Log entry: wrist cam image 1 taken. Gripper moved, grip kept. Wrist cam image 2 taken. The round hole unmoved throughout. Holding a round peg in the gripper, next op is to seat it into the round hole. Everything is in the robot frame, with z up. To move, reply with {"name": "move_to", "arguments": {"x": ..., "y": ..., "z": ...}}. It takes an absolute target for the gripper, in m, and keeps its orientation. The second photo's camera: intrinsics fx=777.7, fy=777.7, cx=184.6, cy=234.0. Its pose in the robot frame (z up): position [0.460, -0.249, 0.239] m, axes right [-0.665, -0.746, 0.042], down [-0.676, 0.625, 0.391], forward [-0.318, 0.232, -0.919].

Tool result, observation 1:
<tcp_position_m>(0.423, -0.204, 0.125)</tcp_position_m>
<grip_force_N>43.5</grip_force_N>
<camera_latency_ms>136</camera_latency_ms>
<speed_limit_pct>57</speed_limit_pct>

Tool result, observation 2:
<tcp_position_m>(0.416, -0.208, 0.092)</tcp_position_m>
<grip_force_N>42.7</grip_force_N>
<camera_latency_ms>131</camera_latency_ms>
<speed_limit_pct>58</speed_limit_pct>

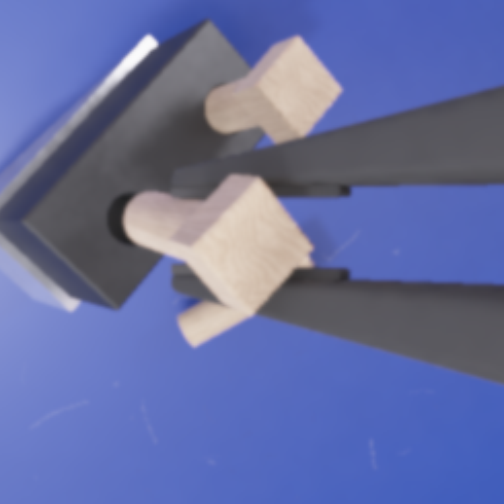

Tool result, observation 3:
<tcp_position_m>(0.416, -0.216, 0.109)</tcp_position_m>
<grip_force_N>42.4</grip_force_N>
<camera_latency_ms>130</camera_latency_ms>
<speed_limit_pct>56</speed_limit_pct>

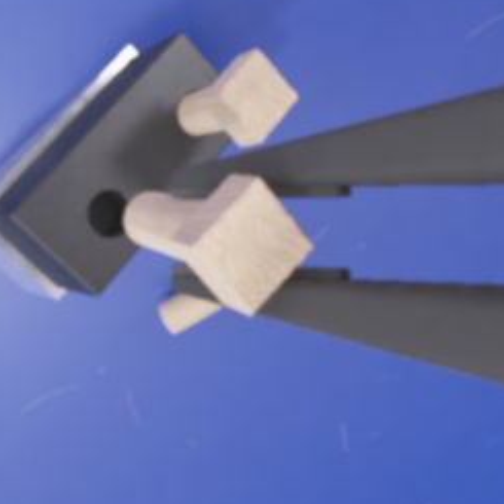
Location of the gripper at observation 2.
(0.416, -0.208, 0.092)

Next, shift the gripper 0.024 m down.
{"name": "move_to", "arguments": {"x": 0.416, "y": -0.216, "z": 0.085}}
